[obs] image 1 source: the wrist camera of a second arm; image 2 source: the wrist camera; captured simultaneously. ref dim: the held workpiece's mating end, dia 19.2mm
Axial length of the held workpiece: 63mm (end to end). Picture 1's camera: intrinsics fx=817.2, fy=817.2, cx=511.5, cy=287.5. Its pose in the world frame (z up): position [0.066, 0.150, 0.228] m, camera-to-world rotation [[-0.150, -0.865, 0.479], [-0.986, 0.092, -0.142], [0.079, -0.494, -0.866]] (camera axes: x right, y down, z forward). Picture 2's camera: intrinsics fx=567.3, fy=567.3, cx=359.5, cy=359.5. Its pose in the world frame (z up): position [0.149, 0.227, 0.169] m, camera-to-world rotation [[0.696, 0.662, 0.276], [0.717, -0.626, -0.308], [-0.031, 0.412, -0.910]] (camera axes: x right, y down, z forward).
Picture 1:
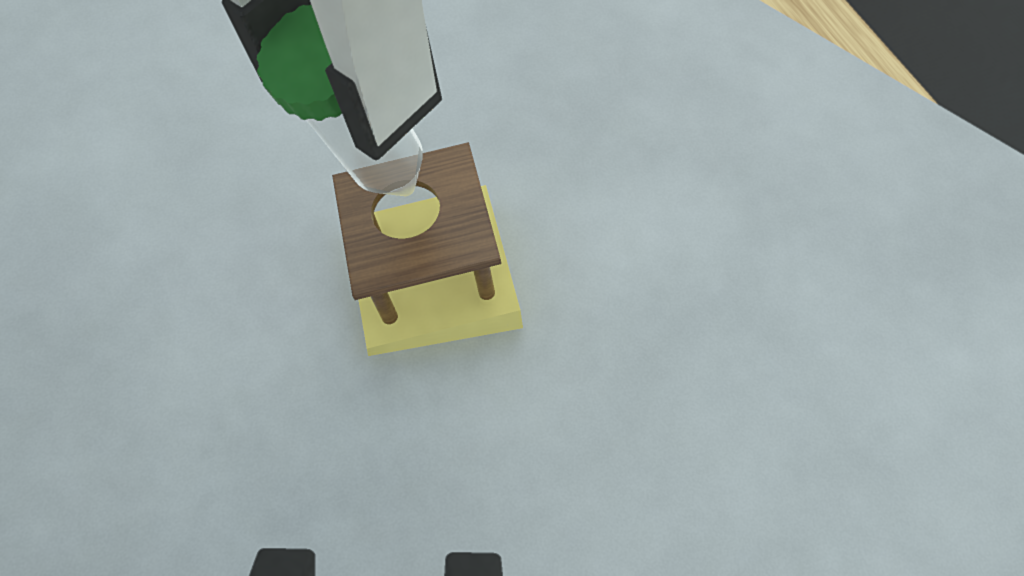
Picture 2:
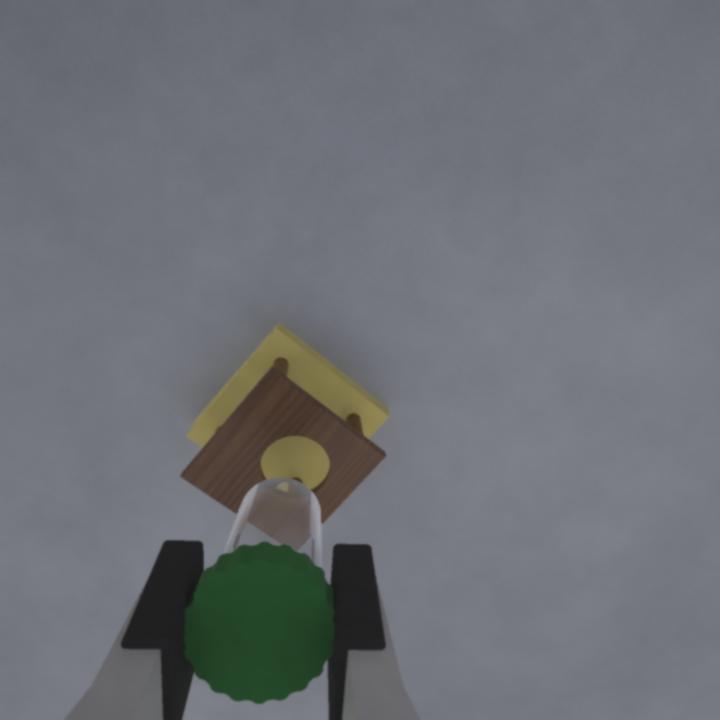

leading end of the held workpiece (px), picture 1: [406, 188]
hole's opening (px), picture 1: [405, 208]
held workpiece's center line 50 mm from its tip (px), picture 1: [336, 86]
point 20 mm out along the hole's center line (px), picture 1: [390, 166]
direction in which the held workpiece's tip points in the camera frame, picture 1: [0.18, 0.32, 0.93]
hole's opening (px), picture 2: [295, 467]
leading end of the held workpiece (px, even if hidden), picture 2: [284, 490]
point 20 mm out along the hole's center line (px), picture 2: [292, 506]
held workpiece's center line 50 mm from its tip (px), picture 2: [267, 590]
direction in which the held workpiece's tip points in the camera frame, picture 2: [-0.07, -0.12, 0.99]
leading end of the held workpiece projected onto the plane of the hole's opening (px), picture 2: [286, 470]
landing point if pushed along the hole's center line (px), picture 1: [413, 210]
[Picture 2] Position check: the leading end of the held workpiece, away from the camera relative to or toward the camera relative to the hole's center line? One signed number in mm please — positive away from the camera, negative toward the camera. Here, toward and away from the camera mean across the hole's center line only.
1.1
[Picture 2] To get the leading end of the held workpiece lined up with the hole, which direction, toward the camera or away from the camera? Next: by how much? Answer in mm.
toward, 1.1 mm
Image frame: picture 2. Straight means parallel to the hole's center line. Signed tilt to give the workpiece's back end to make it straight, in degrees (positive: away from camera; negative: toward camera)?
+10°
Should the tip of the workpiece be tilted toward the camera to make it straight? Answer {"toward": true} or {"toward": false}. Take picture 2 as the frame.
{"toward": true}
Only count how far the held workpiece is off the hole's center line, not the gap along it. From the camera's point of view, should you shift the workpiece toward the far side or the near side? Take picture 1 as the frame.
The far side
